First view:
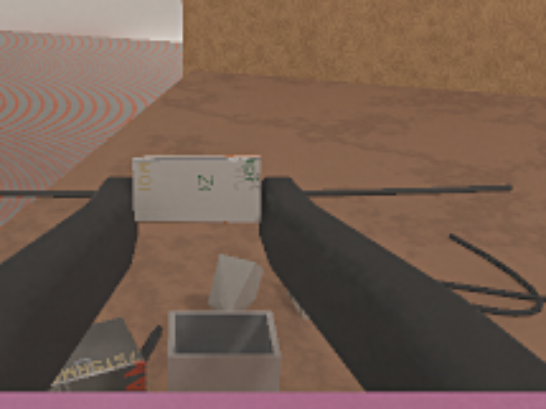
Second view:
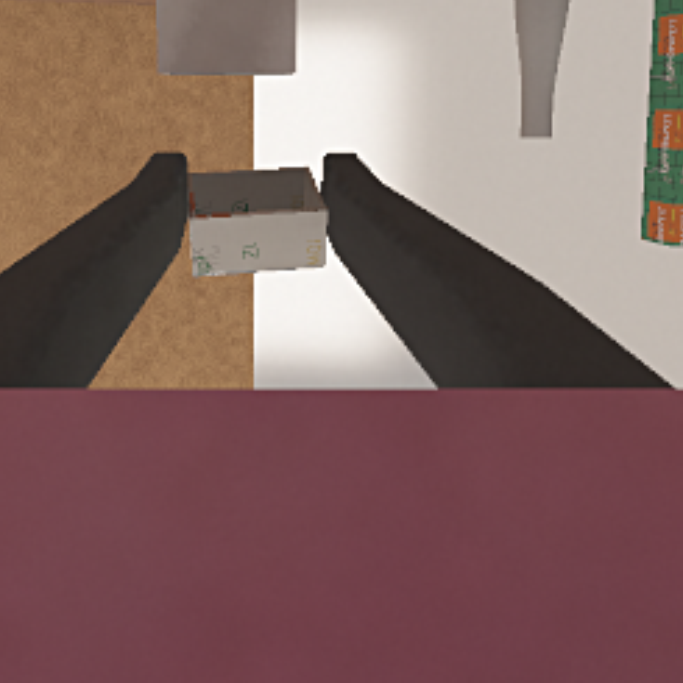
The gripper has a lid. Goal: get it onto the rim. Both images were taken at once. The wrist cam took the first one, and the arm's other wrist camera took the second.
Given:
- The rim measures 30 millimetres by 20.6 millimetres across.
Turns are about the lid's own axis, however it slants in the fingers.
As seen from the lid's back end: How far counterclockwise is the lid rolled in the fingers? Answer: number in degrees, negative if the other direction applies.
-6.2
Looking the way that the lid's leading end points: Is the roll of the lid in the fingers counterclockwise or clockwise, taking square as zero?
clockwise
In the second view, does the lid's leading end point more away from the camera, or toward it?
toward
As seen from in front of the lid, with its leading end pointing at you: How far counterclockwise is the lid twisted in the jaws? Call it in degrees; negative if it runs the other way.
6.2
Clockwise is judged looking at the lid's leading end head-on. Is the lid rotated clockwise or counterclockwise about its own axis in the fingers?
counterclockwise
